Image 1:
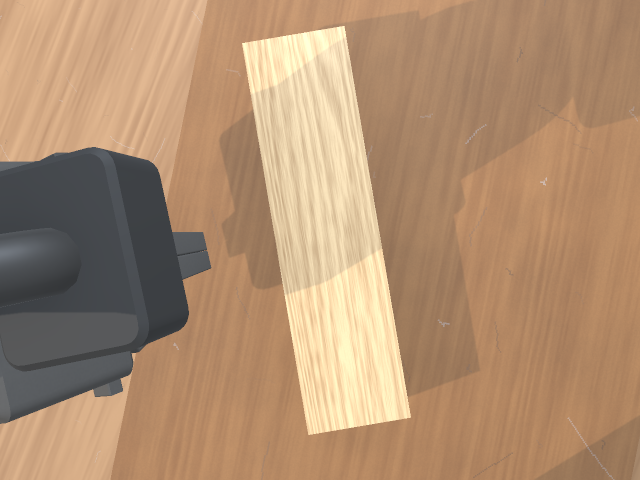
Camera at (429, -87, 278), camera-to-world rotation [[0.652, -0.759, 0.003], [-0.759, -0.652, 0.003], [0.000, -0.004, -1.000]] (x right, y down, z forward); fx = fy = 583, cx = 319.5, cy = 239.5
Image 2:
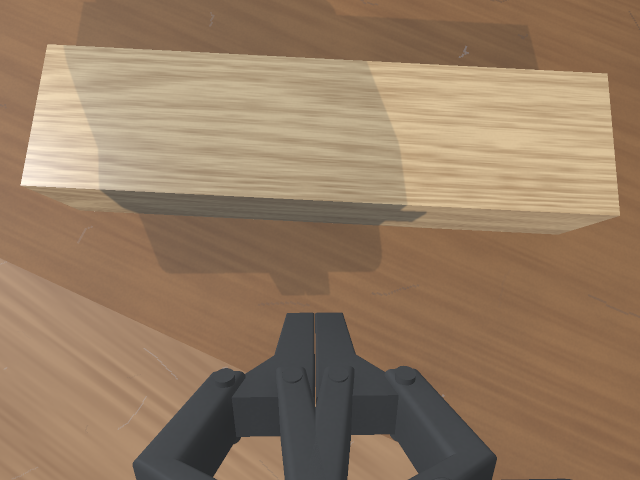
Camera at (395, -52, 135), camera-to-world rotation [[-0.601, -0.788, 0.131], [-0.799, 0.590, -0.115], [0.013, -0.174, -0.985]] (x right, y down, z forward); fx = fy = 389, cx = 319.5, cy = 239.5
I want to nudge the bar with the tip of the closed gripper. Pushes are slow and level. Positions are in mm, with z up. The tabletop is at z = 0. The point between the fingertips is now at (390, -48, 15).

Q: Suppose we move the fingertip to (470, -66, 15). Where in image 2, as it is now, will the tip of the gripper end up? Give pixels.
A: (214, 98)

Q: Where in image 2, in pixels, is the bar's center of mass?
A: (323, 147)

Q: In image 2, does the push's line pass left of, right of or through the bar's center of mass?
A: Left of it

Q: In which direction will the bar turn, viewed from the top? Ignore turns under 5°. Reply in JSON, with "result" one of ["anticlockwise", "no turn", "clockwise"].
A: {"result": "clockwise"}

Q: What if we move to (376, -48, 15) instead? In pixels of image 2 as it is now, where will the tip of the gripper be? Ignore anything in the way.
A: (341, 366)
